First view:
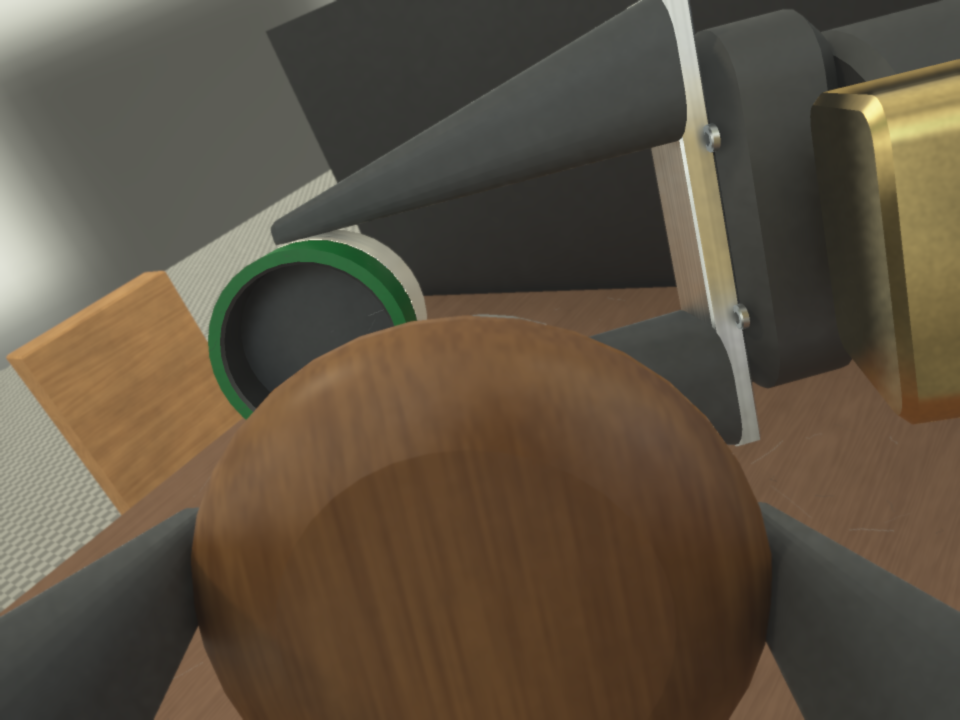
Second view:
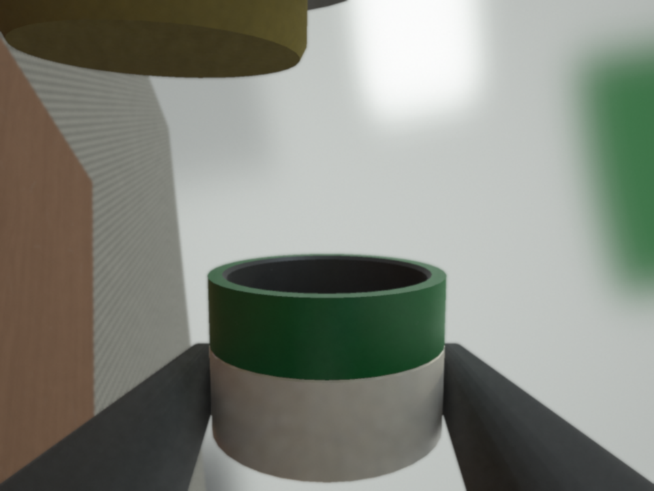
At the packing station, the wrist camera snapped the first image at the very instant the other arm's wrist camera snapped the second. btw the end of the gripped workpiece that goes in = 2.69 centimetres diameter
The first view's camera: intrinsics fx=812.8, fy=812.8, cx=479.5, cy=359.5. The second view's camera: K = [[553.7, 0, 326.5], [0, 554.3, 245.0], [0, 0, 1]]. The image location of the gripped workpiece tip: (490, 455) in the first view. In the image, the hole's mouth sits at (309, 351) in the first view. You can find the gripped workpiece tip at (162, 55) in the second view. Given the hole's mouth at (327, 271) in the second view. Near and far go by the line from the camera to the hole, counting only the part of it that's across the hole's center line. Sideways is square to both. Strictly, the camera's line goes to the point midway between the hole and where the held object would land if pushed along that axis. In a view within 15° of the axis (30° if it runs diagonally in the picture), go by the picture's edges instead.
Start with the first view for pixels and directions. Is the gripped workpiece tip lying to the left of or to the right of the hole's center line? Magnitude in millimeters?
Right, 32.5 mm
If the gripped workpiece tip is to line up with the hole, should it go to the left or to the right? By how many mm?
Left, 32.5 mm
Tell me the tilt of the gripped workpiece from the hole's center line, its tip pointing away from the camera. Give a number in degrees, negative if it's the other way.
1
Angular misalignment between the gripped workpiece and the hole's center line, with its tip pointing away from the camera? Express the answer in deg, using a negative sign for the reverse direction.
1
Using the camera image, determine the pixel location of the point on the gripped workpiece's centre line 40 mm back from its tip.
(475, 616)
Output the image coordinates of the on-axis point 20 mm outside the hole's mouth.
(276, 389)
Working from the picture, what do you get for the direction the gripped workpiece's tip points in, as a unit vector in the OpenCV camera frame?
[0.05, -0.28, 0.96]
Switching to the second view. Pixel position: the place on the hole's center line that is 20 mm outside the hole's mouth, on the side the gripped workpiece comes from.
(327, 137)
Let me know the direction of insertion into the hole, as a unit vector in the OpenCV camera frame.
[0.00, 0.99, 0.13]
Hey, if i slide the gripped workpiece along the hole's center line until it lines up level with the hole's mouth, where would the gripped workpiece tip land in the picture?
(173, 324)
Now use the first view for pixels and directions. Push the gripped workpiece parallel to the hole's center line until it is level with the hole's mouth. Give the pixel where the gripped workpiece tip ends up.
(495, 396)
